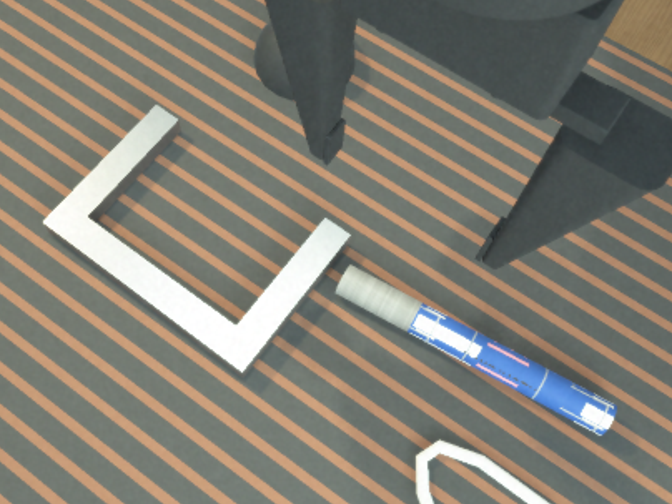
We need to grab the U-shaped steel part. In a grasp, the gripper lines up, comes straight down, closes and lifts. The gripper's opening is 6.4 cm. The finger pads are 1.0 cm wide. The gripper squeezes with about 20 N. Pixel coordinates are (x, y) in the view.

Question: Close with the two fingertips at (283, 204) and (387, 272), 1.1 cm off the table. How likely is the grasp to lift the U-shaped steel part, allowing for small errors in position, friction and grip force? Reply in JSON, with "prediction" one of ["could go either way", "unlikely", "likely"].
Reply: {"prediction": "could go either way"}
